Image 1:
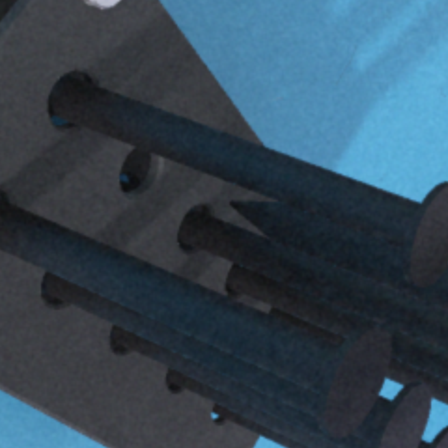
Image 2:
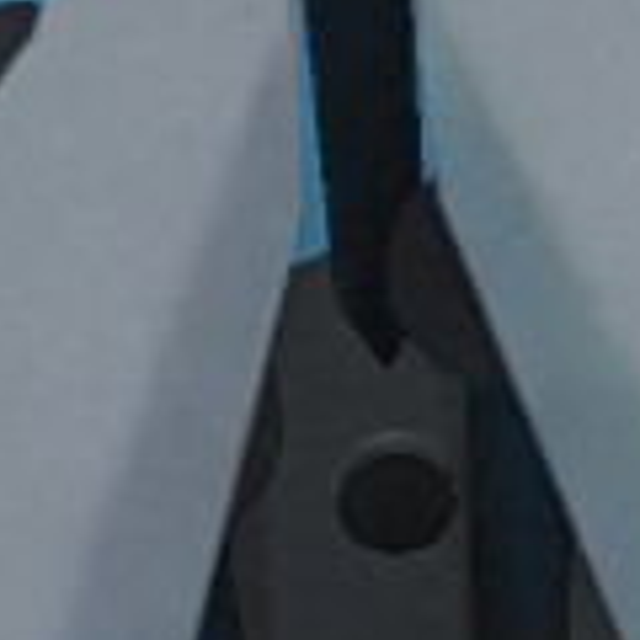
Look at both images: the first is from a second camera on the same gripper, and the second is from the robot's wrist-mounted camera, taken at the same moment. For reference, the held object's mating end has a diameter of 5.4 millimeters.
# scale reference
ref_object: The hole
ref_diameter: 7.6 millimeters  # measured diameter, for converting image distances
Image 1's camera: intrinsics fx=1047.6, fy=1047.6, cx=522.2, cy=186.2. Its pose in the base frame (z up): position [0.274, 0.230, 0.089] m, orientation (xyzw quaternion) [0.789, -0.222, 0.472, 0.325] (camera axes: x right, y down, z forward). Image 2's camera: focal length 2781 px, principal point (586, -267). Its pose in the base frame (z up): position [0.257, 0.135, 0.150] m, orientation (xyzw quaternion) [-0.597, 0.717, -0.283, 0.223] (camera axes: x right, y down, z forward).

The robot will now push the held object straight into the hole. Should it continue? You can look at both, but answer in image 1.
Yes. It's lined up and straight, so push it straight in.
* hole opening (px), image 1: (142, 171)
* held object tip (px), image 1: (231, 202)
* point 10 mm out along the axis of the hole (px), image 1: (198, 193)
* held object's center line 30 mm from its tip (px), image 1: (421, 276)
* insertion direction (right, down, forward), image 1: [-0.89, -0.30, 0.34]
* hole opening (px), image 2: (396, 492)
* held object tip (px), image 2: (387, 360)
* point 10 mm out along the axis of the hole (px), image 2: (391, 413)
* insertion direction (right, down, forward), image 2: [-0.02, 0.67, 0.74]
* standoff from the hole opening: 15.3 mm
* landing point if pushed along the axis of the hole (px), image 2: (395, 485)
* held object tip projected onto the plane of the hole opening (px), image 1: (144, 169)
